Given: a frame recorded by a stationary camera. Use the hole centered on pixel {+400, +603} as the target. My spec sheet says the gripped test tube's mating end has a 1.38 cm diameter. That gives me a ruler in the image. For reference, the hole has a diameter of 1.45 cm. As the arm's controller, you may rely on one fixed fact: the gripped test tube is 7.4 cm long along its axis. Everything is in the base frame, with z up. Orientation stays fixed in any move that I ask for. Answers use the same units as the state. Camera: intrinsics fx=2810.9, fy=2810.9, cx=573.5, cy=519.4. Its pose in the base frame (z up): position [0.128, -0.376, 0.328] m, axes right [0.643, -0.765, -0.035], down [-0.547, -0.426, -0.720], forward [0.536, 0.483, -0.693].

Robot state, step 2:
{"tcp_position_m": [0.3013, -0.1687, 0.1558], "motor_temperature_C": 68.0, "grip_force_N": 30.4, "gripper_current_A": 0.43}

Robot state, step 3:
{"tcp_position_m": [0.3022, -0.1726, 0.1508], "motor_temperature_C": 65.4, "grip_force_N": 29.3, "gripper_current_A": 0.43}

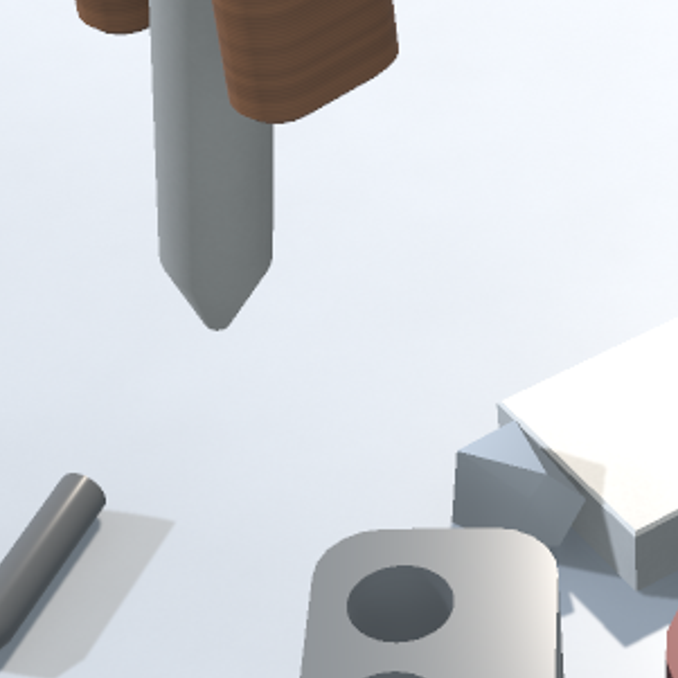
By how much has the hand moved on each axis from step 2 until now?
[0.0009, -0.0039, -0.0050]
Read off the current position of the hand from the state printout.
[0.3022, -0.1726, 0.1508]
